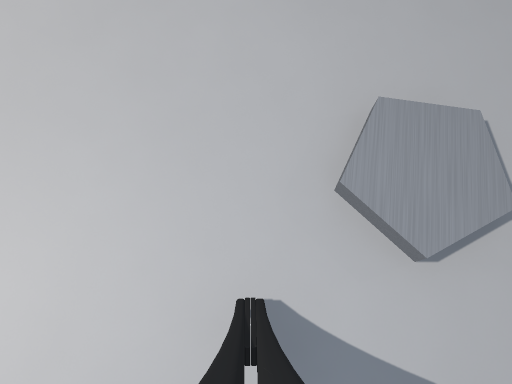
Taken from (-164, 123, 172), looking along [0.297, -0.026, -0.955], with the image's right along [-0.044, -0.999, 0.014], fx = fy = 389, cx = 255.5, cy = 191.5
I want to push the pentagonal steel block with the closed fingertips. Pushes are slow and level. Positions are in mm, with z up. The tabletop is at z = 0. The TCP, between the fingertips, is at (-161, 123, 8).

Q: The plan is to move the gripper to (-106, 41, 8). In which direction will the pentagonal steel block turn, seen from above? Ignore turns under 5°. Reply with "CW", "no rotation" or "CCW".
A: no rotation
